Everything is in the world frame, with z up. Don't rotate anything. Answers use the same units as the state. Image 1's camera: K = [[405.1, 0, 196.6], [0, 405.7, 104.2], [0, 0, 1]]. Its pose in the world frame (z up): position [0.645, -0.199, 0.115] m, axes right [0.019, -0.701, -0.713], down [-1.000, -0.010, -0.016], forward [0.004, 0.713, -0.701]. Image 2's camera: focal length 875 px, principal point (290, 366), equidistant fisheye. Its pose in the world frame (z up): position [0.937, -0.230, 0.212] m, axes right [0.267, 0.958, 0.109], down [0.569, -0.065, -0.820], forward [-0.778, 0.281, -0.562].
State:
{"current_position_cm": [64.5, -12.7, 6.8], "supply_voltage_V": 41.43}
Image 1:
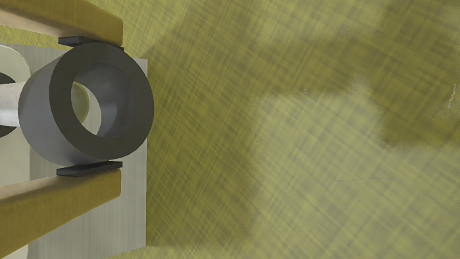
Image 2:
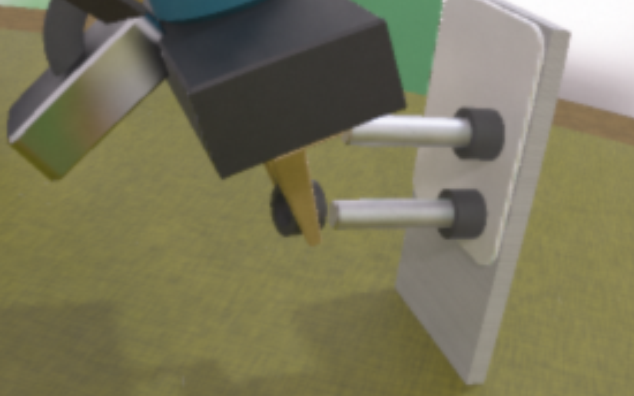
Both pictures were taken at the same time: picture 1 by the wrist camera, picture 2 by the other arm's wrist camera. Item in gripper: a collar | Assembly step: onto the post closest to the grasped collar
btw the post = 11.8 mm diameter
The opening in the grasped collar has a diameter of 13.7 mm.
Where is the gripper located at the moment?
[64.5, -12.7, 6.8]
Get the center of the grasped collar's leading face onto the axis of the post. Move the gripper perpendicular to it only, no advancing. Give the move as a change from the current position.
[0.2, 0.0, -0.3]
